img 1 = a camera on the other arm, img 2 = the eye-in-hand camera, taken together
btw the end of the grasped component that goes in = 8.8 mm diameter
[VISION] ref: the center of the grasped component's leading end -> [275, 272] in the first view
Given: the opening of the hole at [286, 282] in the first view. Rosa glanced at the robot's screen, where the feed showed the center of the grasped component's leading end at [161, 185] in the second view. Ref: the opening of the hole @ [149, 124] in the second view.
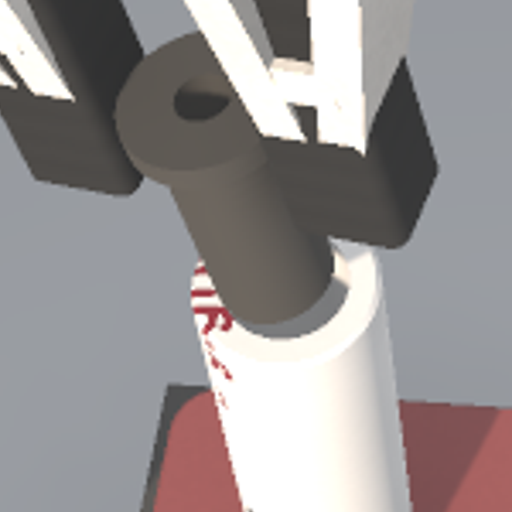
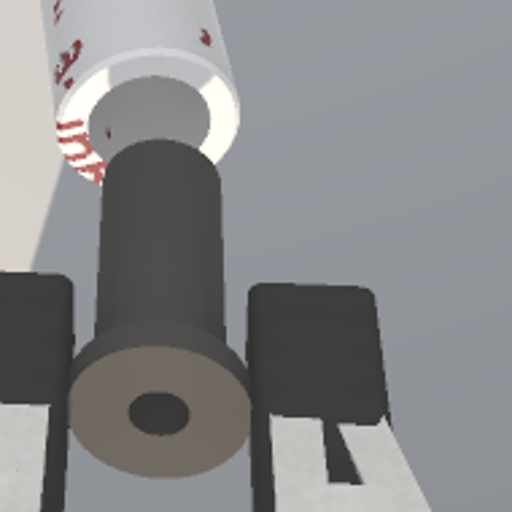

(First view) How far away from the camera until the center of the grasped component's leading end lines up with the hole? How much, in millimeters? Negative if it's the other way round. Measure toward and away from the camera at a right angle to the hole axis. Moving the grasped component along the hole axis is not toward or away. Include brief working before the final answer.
The first view: tip at [275, 272], hole at [286, 282]
The second view: tip at [161, 185], hole at [149, 124]
Let g be the gap along the axis, d the offset away from the first view's camera, and s the offset to the right in the first view
s ≈ -0.6 mm
In the first view it looks 0.9 mm out along the axis: 0.52 g + 0.85 d = 0.9
In the second view it looks 4.3 mm out along the axis: 0.68 g - 0.68 d - 0.28 s = 4.3
Solving: g = 4.4 mm, d = -1.6 mm
=> 1.6
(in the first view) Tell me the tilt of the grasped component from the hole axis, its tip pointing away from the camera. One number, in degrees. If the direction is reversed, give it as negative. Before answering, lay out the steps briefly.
If it were straight, the grasped component would be seen about 32° from end-on
It's seen about 38° from end-on
Its rear end leans 38 - 32 = 6° further from the camera, so its tip points nearer to the camera
=> -6
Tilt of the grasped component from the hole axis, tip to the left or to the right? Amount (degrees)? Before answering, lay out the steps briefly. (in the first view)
Tip at [275, 272]
20 mm back along its center line: [203, 98]
If it were straight, that would be at [243, 111]
The difference has a component of 37.8 px to the left
At about 15.47 px/mm, that's 37.8 / 15.47 = 2.4 mm
Its rear end leans asin(2.4 / 20) = 7° that way, so its tip points to the right
=> 7 degrees right
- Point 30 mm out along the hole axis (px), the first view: [239, 38]
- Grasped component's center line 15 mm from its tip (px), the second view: [159, 348]
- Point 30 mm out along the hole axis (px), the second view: [217, 471]
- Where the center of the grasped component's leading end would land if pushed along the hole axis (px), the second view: [153, 142]
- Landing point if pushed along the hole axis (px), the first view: [281, 303]
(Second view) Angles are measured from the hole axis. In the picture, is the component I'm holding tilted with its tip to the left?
No
